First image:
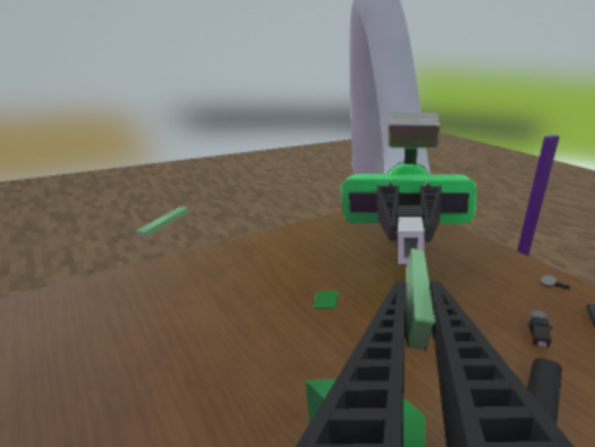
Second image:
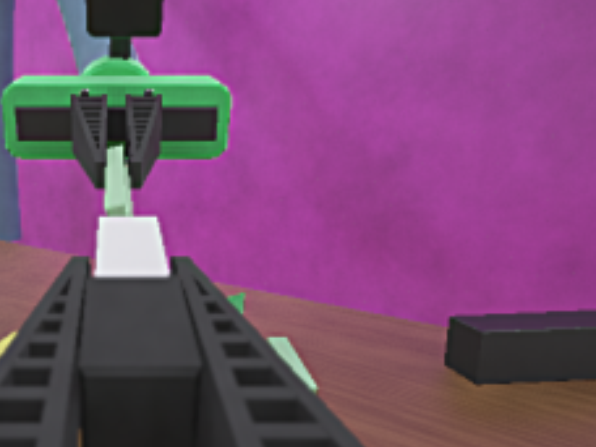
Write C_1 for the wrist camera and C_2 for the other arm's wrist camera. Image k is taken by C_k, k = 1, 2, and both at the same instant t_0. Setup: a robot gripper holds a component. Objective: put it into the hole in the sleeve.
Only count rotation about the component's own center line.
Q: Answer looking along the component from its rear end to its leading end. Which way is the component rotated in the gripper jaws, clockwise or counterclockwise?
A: Clockwise
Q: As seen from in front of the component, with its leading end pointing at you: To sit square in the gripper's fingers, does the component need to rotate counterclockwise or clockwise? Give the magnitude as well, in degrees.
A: 14.6° clockwise
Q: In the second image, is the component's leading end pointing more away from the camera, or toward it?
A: Toward
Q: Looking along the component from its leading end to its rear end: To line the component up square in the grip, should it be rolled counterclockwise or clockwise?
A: Clockwise
